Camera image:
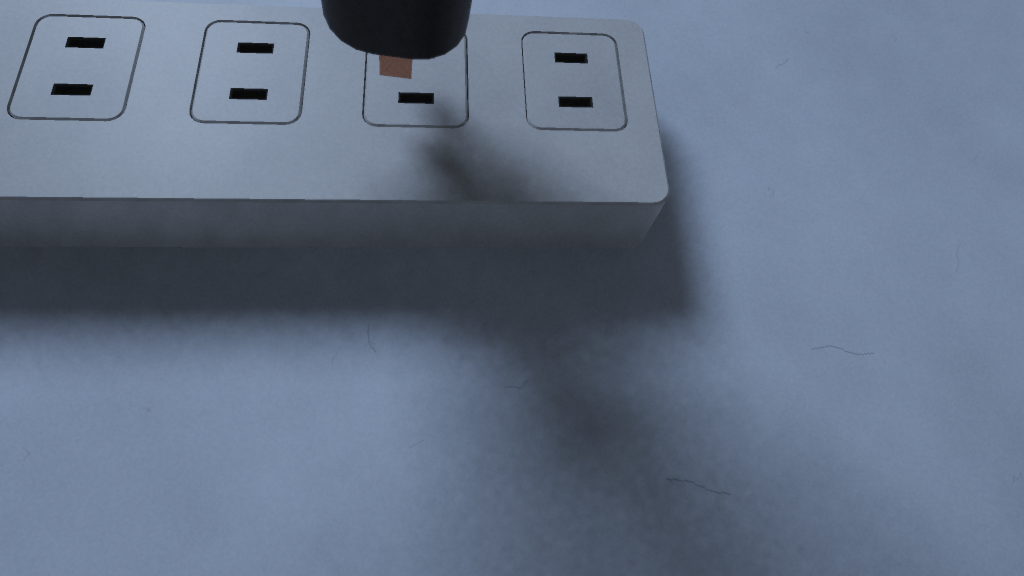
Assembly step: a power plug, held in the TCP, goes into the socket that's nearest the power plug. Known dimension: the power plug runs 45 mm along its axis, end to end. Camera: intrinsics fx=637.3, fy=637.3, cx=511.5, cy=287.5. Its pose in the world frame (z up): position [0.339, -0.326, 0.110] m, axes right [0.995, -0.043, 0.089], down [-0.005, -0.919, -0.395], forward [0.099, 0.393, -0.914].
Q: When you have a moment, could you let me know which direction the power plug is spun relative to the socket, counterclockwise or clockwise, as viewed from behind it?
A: Clockwise
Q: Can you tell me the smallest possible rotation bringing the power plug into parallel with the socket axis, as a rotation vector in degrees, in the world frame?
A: [-8, -5, 0]
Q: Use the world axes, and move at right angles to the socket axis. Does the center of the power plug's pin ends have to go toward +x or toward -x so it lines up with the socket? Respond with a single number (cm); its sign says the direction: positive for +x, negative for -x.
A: +0.3
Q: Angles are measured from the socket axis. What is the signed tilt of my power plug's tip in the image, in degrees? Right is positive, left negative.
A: -4°
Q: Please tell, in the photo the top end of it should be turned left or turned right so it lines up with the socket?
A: left
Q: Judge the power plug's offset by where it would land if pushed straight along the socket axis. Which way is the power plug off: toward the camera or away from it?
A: Toward the camera, 2 mm.
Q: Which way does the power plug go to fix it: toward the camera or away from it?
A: Away from the camera, 2 mm.
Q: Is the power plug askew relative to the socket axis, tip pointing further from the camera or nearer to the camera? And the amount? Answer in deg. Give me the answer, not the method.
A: further, 8°
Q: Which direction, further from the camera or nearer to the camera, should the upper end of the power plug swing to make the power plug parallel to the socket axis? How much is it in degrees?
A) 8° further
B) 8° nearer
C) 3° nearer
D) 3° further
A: A
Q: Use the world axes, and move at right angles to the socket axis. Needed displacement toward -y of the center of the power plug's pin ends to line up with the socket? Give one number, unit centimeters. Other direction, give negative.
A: -0.2
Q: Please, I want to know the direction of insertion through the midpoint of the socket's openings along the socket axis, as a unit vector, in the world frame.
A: [0.00, 0.00, -1.00]
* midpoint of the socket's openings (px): (416, 75)
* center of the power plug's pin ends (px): (398, 48)
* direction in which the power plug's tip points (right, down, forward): [-0.18, 0.27, 0.95]
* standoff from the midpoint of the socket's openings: 1.0 cm
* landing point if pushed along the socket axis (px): (401, 82)
